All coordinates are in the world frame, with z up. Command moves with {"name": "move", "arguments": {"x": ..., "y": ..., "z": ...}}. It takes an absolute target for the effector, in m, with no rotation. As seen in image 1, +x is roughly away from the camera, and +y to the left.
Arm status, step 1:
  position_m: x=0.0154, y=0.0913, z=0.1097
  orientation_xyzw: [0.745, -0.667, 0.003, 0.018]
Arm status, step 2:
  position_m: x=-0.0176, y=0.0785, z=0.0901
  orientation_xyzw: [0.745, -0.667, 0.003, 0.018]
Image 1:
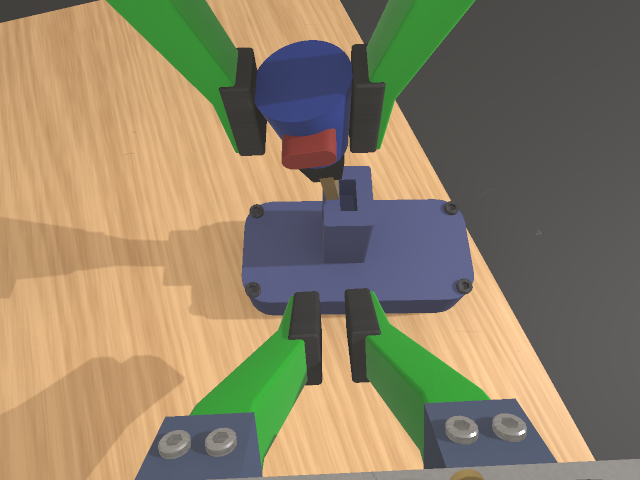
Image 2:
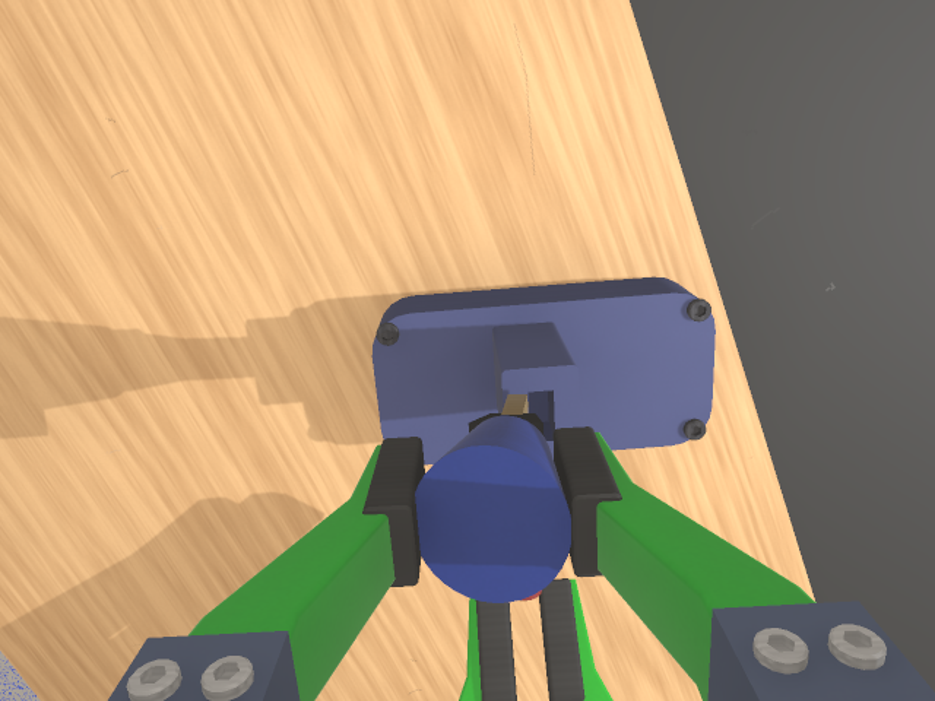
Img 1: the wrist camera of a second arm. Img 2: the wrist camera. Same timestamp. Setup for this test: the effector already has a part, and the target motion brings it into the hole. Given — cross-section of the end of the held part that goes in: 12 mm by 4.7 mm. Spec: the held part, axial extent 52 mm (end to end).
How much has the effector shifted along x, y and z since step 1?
x=-0.0330, y=-0.0128, z=-0.0196
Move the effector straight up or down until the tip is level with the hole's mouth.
{"name": "move", "arguments": {"x": -0.0176, "y": 0.0785, "z": 0.0872}}
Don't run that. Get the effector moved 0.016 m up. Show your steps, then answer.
Now at x=-0.0176, y=0.0785, z=0.0901
Move by x=0.0000, y=0.0000, z=0.0160
x: -0.0176 + 0.0000 = -0.0176
y: 0.0785 + 0.0000 = 0.0785
z: 0.0901 + 0.0160 = 0.1061
=> {"name": "move", "arguments": {"x": -0.0176, "y": 0.0785, "z": 0.1061}}
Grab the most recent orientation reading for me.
[0.745, -0.667, 0.003, 0.018]
